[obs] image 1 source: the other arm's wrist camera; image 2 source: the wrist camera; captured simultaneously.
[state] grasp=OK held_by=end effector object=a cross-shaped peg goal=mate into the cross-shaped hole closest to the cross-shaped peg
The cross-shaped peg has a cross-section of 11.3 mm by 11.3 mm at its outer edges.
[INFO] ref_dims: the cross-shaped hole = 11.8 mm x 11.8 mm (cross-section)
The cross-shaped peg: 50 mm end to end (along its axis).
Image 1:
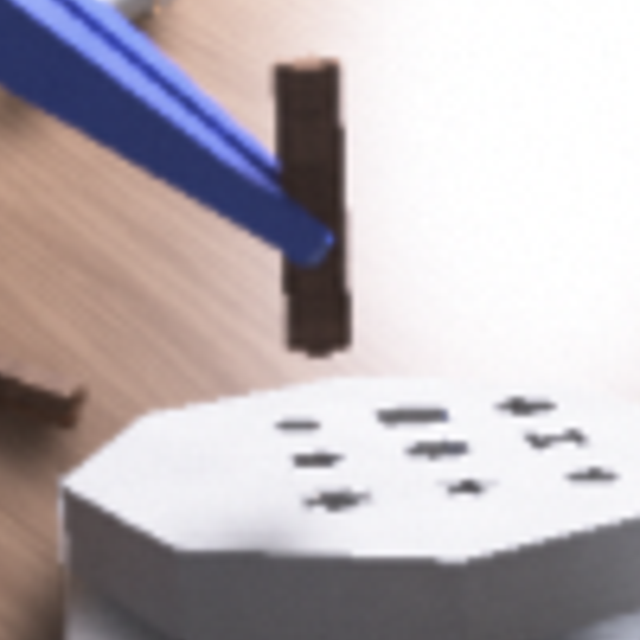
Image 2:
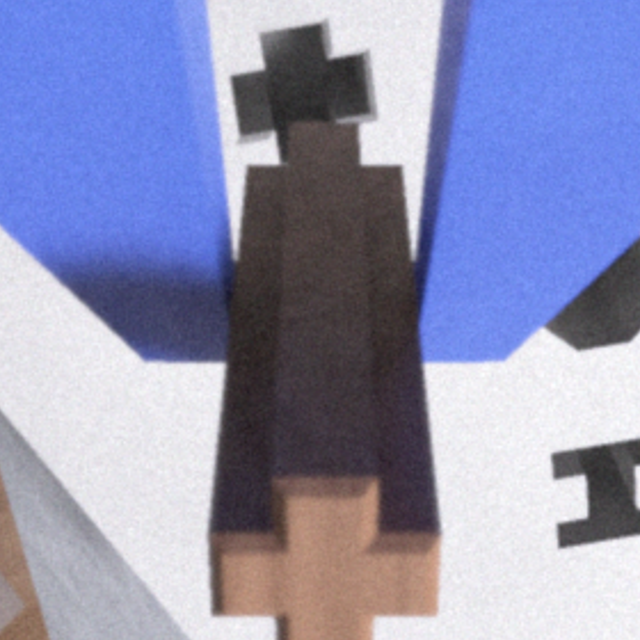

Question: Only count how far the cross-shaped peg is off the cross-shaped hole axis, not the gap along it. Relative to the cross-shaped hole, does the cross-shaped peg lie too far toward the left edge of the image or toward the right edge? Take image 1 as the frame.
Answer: It lies too far toward the left edge.
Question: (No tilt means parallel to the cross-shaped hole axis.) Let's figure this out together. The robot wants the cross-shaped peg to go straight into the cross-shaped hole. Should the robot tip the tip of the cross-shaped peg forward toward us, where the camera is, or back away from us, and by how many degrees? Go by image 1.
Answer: Forward toward us, 5 degrees.
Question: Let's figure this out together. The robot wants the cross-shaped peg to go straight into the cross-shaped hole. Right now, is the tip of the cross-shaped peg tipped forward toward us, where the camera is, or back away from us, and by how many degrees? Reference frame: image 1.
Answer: Back away from us, 5 degrees.
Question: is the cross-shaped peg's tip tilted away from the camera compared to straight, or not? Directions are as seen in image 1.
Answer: yes
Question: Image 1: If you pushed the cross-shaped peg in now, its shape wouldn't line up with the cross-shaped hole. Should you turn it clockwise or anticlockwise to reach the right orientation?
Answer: Turn it anticlockwise.
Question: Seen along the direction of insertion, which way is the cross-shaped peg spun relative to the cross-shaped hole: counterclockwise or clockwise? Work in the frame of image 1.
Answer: It's spun clockwise.
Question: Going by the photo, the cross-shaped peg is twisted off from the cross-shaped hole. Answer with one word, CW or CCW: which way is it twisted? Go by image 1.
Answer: CW
